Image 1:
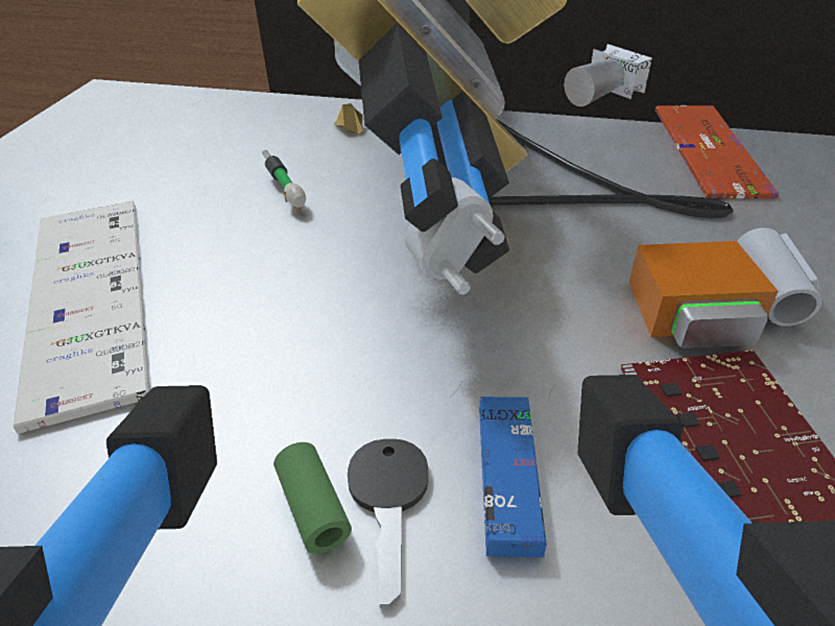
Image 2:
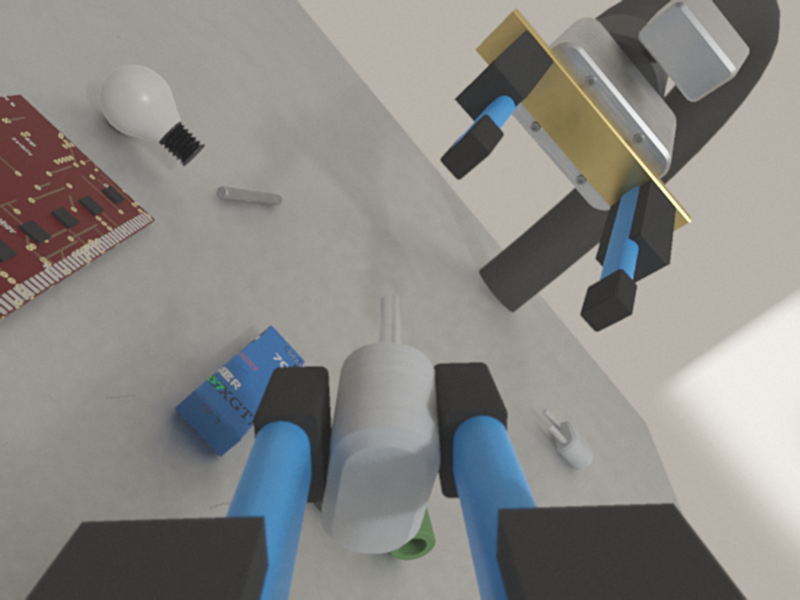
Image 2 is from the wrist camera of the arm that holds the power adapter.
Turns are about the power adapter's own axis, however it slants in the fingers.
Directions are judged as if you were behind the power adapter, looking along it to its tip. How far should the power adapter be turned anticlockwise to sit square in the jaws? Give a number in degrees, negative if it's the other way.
10
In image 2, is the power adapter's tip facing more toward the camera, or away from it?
away
